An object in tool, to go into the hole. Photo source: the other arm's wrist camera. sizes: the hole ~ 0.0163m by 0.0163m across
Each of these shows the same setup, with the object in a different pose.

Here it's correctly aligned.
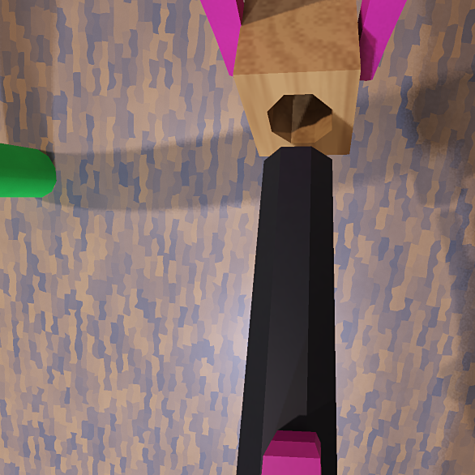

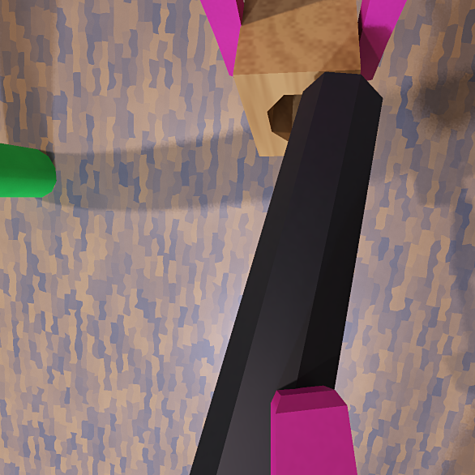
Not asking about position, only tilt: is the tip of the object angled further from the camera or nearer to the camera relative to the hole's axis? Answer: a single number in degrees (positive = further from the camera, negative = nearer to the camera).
0

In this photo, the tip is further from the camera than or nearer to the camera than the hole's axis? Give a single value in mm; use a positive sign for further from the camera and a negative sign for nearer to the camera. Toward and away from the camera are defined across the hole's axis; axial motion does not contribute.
-12.1
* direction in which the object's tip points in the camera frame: [0.22, -0.92, 0.33]

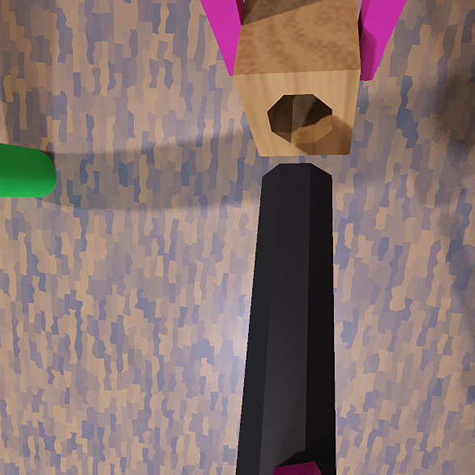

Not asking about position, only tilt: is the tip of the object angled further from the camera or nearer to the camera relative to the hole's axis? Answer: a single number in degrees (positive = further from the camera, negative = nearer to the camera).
0

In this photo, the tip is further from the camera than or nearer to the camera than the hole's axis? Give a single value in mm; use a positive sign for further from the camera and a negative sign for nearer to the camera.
0.2
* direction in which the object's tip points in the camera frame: [0.02, -0.93, 0.36]

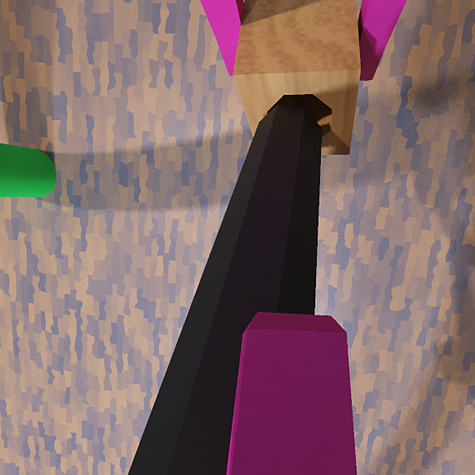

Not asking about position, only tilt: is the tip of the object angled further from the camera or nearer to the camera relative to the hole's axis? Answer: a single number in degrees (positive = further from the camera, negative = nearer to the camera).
21

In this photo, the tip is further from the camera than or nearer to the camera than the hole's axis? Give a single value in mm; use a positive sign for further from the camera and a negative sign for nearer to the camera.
1.4
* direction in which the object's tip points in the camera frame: [0.06, -0.74, 0.67]

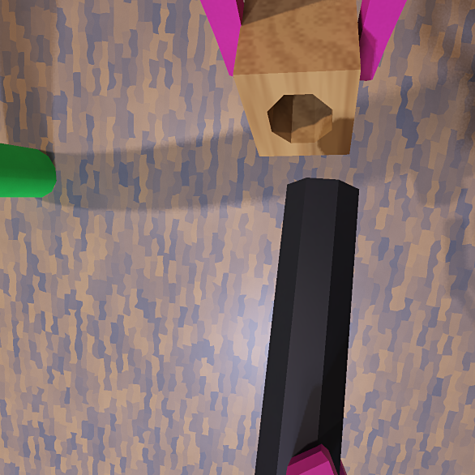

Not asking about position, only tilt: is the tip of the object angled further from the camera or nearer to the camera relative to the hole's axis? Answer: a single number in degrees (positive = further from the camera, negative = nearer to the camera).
-12

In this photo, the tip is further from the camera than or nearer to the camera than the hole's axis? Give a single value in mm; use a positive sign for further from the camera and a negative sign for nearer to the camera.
-0.6
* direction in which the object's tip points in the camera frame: [0.10, -0.98, 0.16]

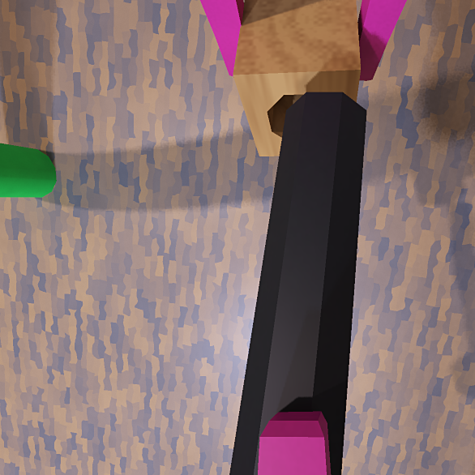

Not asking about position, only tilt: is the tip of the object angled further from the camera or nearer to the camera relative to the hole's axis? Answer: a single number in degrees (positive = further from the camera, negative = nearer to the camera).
-6

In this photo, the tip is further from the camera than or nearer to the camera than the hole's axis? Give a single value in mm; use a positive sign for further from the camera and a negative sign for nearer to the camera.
-11.5
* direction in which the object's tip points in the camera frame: [0.12, -0.96, 0.25]

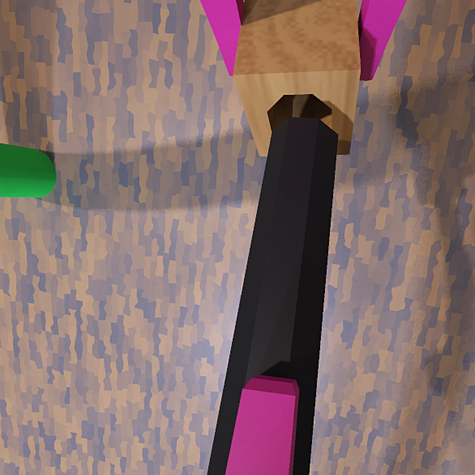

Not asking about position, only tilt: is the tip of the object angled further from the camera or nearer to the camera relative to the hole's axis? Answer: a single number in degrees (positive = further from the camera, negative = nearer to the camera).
-1

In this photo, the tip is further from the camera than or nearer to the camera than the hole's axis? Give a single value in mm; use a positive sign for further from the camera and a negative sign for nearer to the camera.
-0.9
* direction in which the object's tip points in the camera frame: [0.11, -0.93, 0.35]

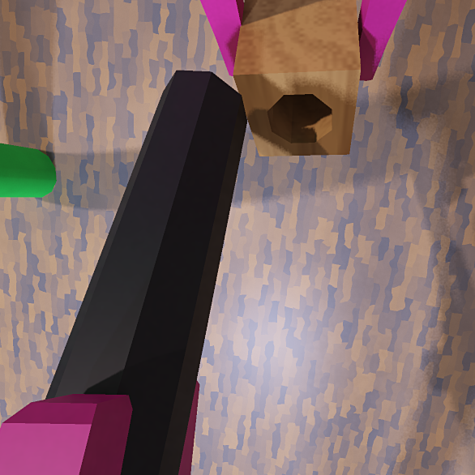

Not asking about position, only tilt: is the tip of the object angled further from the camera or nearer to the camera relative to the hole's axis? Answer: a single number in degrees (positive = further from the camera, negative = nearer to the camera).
2

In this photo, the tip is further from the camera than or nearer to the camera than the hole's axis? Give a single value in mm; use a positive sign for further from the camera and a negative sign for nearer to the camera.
-7.4
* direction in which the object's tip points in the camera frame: [0.06, -0.91, 0.40]
